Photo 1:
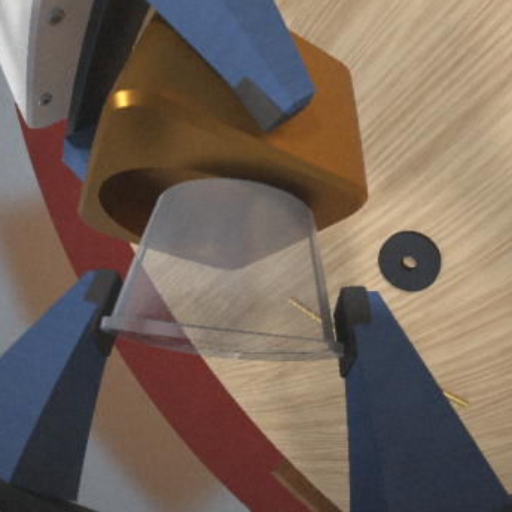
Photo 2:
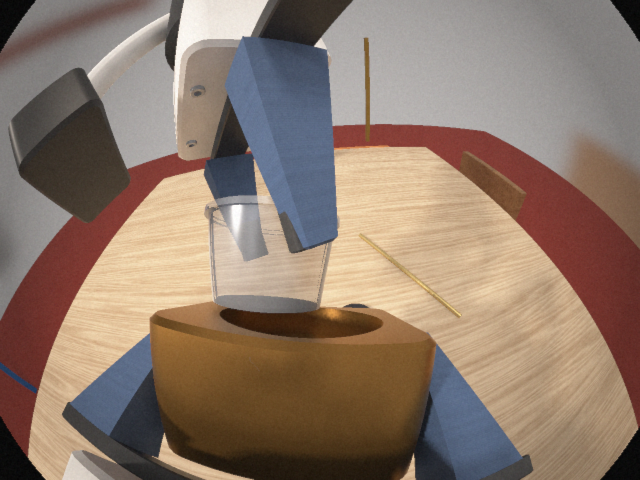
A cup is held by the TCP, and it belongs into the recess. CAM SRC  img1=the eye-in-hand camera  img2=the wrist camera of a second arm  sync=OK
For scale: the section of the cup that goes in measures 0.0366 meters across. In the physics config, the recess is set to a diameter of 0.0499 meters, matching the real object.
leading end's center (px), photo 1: x=234, y=221
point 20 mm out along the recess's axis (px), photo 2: x=305, y=253
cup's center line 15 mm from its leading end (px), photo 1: x=227, y=284
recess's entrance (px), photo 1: x=191, y=222
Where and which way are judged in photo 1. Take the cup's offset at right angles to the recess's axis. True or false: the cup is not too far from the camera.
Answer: True
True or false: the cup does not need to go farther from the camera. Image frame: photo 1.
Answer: False
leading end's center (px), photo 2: x=266, y=303
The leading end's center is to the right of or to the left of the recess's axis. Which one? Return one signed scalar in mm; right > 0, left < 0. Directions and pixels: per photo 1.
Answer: 10
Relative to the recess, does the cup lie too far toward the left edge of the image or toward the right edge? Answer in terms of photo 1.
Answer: It lies too far toward the right edge.
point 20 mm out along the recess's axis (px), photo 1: x=178, y=297
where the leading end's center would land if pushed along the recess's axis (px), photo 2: x=266, y=310
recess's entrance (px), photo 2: x=301, y=316
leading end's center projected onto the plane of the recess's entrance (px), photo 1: x=235, y=212
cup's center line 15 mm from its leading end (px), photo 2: x=268, y=260
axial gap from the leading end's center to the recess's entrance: 2 mm
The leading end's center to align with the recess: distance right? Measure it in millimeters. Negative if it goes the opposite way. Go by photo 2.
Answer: 12
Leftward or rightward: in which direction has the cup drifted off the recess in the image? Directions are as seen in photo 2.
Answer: Leftward
